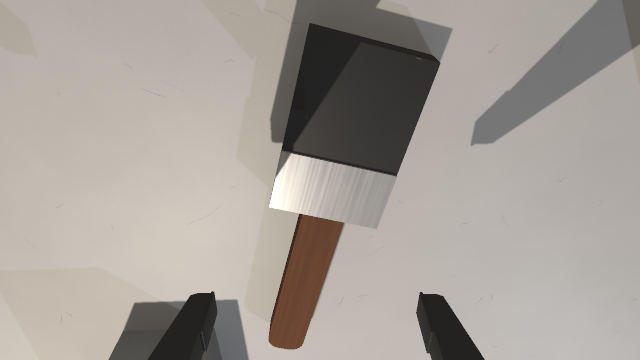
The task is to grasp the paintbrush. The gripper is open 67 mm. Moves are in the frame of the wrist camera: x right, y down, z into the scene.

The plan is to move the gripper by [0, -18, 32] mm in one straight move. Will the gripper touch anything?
No
